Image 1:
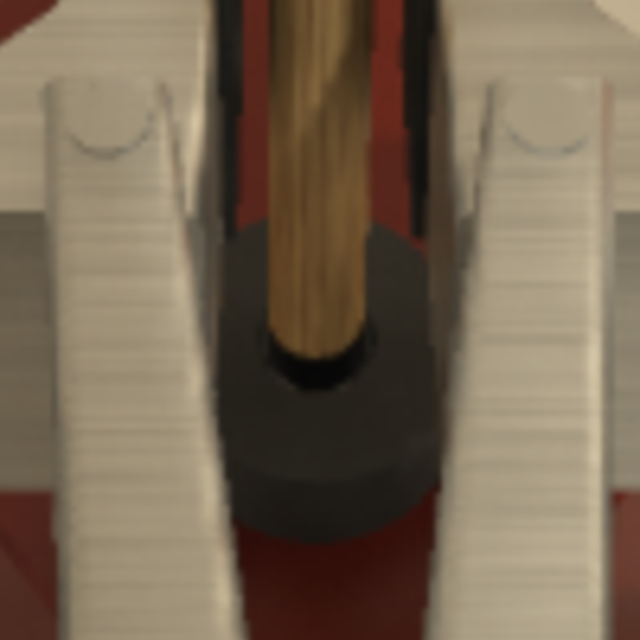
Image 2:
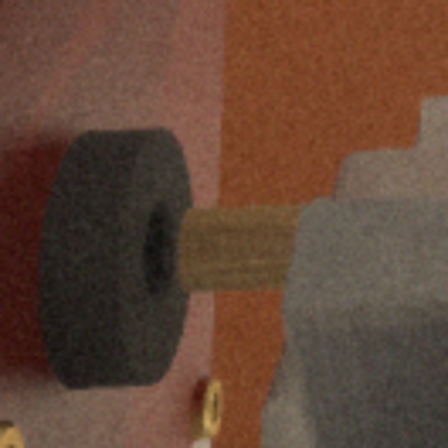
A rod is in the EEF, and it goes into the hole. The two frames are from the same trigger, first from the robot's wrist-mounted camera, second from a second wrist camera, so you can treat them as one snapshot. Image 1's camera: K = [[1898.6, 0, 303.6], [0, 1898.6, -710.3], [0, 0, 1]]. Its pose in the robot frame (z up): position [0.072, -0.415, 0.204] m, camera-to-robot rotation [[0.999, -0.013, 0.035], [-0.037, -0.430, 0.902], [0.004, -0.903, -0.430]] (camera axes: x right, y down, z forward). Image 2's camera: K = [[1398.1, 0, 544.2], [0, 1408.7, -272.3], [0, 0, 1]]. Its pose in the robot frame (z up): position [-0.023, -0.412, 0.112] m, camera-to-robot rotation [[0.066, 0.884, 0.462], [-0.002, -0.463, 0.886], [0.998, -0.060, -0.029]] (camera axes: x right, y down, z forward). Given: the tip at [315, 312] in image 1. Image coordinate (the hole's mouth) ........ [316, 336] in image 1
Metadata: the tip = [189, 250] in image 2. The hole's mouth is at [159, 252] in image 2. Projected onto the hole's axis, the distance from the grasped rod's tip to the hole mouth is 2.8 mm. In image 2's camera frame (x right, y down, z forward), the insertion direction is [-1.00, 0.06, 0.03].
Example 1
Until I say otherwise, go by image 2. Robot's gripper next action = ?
It's lined up and straight, so slide it straight in.
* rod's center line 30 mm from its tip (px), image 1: [320, 19]
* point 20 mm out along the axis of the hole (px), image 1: [318, 150]
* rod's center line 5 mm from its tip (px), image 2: [242, 247]
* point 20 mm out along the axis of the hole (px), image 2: [373, 241]
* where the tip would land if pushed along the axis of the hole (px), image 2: [159, 251]
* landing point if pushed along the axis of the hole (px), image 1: [315, 336]
